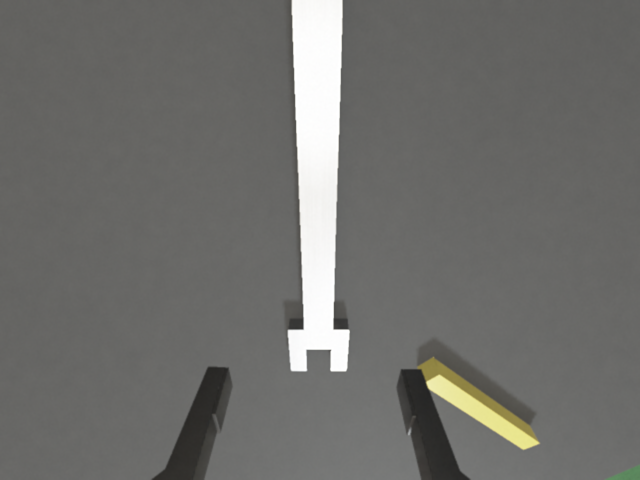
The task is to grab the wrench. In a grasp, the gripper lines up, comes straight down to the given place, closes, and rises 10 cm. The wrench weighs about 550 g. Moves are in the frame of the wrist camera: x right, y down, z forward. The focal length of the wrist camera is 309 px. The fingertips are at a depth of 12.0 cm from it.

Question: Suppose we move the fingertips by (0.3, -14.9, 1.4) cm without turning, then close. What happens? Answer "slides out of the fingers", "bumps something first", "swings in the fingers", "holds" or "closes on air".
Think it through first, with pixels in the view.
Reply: Open fingertips: (247, 18) and (397, 21)
Their height above the table: 0.7 cm
Way in: clear.
The fingers overlap it by 0.5 cm from their tips.
Width at the pads: 1.9 cm
Once gripped, the pads press on it head-on.
Weight: about 550 g
Center of mass: (318, 254), 12.5 cm horizontally from the middle of where it's gripped
That's more twist than the pads can resist.
Answer: swings in the fingers
